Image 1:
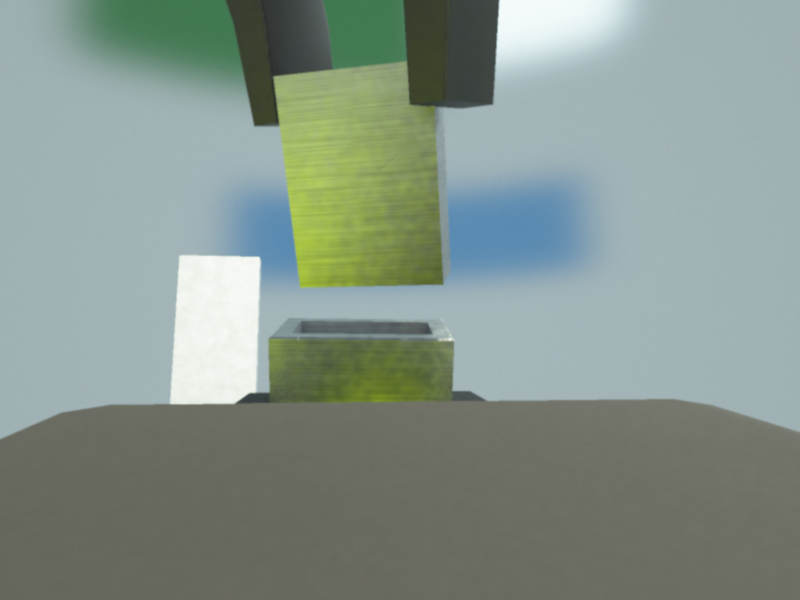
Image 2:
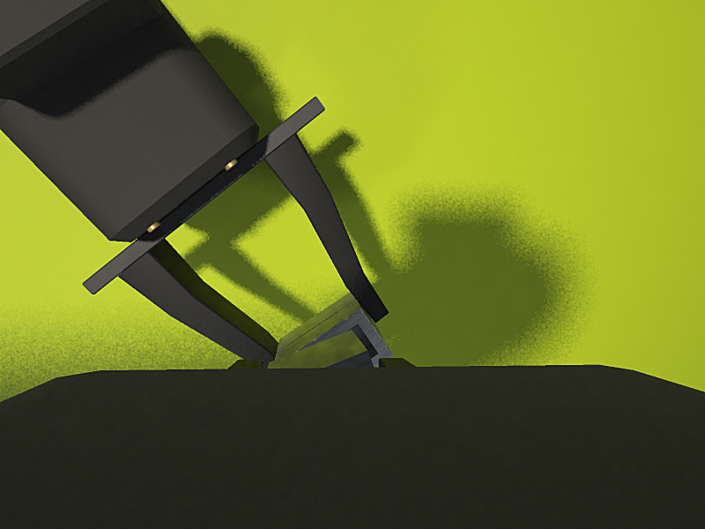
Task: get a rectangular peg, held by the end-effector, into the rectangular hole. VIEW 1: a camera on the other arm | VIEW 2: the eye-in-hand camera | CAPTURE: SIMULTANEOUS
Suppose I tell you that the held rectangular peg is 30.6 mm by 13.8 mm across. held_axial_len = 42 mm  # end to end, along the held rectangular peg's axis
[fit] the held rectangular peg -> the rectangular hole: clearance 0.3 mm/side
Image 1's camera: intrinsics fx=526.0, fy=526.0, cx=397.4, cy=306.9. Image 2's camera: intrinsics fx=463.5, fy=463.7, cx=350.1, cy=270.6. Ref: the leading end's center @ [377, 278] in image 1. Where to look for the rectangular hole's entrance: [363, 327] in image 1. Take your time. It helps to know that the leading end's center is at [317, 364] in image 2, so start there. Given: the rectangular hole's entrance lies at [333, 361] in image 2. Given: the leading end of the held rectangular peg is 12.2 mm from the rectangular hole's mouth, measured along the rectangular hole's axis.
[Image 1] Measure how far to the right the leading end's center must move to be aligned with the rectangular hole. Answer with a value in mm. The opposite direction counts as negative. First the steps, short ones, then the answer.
Leading end at [377, 278], rectangular hole at [363, 327]
Gap along the axis ≈ 12.2 mm
Pushed straight in, it lands at [376, 333]
Its miss has a component of 13.3 px to the right
Scale that way ≈ 4.38 px/mm
Offset = 13.3 / 4.38 = 3.0 mm
Final answer: -3.0
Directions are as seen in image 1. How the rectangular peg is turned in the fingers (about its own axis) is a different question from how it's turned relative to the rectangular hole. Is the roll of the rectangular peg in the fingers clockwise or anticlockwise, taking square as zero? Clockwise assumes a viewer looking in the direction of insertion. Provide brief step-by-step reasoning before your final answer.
Across its leading end, its midline runs from [311, 280] to [447, 276]
Square in the fingers, that would run from [324, 274] to [438, 283]
So it's rolled about 21° anticlockwise
Final answer: Anticlockwise
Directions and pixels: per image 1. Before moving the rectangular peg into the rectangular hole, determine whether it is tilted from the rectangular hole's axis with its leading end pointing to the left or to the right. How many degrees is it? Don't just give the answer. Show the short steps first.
Leading end at [377, 278]
30 mm back along its center line: [365, 134]
If it were straight, that would be at [378, 136]
The difference has a component of 13.5 px to the left
At about 4.85 px/mm, that's 13.5 / 4.85 = 2.8 mm
Its back end leans asin(2.8 / 30) = 5° that way, so its leading end points to the right
Final answer: Right, 5°
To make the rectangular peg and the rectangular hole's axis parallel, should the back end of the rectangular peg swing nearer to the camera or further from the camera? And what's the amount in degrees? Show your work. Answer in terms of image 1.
If it were straight, the rectangular peg would be seen about 84° from end-on
It's seen about 77° from end-on
Its back end leans 84 - 77 = 7° nearer to the camera, so its leading end points further from the camera
Final answer: Further, 7°
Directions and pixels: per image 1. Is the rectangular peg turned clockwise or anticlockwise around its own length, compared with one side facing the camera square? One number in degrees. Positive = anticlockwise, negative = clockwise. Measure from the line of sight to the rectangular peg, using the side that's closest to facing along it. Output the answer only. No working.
-15
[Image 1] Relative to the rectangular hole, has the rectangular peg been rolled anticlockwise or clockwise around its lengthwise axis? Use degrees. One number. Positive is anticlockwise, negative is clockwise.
-13
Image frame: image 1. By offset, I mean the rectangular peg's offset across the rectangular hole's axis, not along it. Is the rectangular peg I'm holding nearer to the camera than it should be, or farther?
It's nearer than it should be.
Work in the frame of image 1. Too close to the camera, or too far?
Too close.
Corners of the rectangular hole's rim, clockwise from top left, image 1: [301, 321], [427, 322], [433, 334], [291, 333]
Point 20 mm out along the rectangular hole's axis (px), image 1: [364, 241]
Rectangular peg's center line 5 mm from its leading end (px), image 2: [318, 367]
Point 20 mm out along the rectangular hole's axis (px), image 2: [337, 381]
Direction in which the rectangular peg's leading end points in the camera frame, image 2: [-0.10, 0.00, 1.00]
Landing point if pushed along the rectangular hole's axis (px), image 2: [317, 352]
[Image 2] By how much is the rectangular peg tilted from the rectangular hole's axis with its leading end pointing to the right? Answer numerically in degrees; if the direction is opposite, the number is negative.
-1
